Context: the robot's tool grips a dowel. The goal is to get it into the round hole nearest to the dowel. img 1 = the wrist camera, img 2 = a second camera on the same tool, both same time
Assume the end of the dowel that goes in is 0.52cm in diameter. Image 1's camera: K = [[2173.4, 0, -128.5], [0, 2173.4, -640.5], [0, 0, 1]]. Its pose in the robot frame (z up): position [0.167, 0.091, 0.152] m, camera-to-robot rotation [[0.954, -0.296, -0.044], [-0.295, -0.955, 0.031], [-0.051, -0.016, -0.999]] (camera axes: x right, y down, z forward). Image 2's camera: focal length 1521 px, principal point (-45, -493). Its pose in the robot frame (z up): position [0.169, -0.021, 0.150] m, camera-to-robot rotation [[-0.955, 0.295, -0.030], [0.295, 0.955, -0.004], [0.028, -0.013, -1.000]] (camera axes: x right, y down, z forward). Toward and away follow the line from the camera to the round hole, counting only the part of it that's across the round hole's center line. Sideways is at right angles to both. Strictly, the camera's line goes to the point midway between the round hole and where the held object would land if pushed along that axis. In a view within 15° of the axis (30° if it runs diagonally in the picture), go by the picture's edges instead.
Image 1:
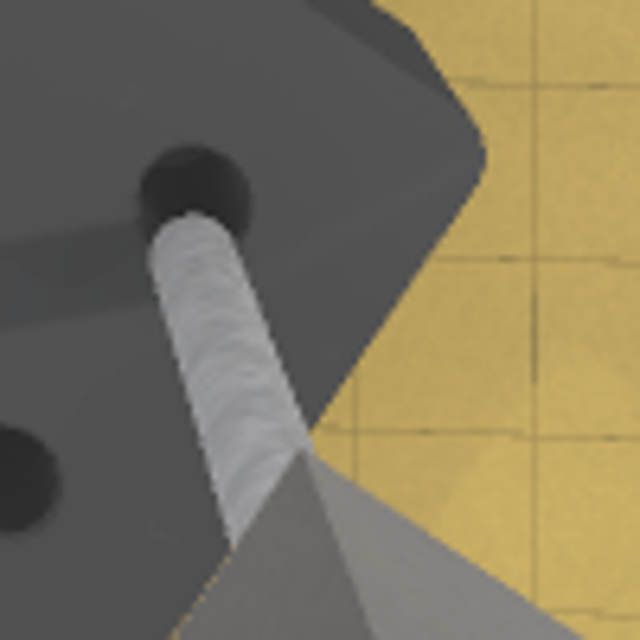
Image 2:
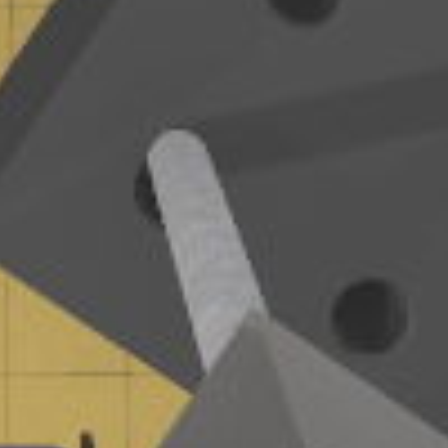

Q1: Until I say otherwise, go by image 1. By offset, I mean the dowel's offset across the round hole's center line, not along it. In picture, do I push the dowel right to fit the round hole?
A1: Yes
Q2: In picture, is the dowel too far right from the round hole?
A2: No
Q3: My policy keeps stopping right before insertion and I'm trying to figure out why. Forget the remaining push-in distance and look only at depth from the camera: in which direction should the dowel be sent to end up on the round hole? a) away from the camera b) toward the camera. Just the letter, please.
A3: b
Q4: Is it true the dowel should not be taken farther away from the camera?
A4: Yes
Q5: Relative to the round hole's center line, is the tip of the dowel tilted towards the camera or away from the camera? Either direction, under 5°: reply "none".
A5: none
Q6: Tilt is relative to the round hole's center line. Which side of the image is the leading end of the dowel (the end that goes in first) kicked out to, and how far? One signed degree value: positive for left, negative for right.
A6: 2°
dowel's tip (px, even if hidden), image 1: (191, 253)
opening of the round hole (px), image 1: (192, 204)
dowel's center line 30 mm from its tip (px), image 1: (278, 508)
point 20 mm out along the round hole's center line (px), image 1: (229, 349)
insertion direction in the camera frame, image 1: [0.05, 0.02, 1.00]
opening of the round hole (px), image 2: (175, 189)
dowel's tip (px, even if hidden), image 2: (177, 156)
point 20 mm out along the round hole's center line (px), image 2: (222, 308)
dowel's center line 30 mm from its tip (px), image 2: (237, 342)
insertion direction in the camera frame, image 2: [-0.03, 0.01, 1.00]
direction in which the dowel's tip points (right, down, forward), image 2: [0.01, 0.01, 1.00]
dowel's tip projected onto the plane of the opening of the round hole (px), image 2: (176, 155)
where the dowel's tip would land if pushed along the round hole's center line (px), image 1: (191, 252)
